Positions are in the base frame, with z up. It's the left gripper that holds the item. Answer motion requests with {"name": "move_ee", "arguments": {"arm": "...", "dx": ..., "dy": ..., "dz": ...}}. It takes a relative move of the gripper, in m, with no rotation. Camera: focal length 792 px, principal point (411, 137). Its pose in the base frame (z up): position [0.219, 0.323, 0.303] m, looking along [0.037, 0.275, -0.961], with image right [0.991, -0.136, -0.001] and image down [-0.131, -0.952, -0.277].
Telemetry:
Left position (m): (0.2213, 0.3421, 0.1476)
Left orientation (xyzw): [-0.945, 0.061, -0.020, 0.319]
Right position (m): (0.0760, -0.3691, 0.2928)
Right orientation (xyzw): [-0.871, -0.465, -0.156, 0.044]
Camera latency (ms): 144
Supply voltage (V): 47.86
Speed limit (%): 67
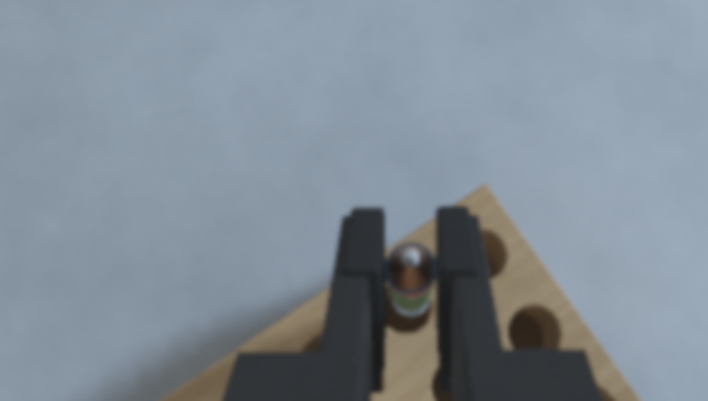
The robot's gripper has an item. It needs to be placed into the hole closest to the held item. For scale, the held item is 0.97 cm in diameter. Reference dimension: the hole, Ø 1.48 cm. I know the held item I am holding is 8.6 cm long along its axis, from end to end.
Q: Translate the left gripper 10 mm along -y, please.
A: {"name": "move_ee", "arguments": {"arm": "left", "dx": 0.0000, "dy": -0.0100, "dz": 0.0000}}
